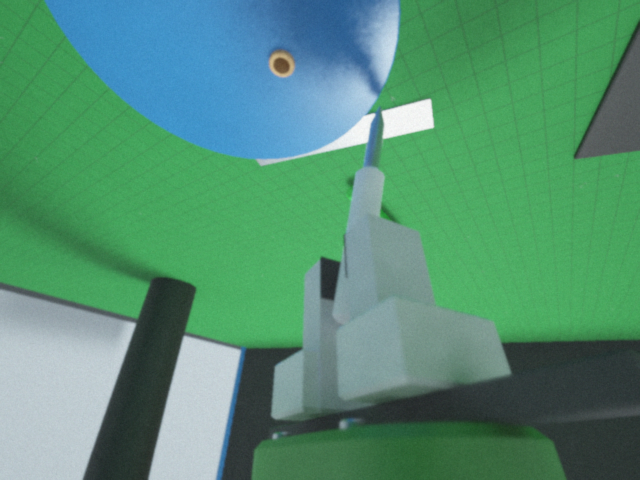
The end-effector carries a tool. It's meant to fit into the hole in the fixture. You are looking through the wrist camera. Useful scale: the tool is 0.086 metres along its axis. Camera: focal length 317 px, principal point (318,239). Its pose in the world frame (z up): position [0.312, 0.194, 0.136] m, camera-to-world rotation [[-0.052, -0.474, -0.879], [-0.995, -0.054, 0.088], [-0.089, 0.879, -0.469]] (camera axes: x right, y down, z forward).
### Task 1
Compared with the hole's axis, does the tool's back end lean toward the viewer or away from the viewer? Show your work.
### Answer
If it were straight, the tool would be seen about 39° from end-on
It's seen about 46° from end-on
Its back end leans 46 - 39 = 7° away from the viewer, so its tip points toward the viewer
So: Away

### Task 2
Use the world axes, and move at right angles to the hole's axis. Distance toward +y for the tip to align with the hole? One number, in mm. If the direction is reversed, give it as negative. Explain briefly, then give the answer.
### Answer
Move to the right ≈ -39.2 mm, along [-0.10, -0.99, 0.00]
Move away from the viewer ≈ -12.0 mm, along [-0.99, 0.10, 0.00]
y: -39.2 × -0.99 + -12.0 × 0.1 = 37.6 mm
So: 37.6

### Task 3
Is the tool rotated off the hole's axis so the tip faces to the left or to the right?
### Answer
Right

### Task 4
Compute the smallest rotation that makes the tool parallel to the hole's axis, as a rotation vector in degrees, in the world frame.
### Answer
[6, 7, 0]

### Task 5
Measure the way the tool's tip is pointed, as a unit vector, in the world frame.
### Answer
[0.13, -0.10, -0.99]

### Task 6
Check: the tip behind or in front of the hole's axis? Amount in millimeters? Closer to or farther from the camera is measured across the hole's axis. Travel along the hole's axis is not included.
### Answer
Behind, 12.0 mm

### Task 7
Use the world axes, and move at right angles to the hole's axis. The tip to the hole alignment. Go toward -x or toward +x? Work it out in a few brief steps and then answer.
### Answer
Move to the right ≈ -39.2 mm, along [-0.10, -0.99, 0.00]
Move away from the viewer ≈ -12.0 mm, along [-0.99, 0.10, 0.00]
x: -39.2 × -0.1 + -12.0 × -0.99 = 15.8 mm
So: +x
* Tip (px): (380,106)
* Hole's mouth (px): (281,65)
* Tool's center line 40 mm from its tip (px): (367,194)
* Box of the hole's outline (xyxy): [272, 57, 290, 74]
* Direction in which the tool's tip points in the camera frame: [0.18, -0.92, 0.34]
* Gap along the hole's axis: 1.4 mm
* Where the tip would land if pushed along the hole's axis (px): (380,104)
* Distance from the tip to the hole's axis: 41.0 mm
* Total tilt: 9°
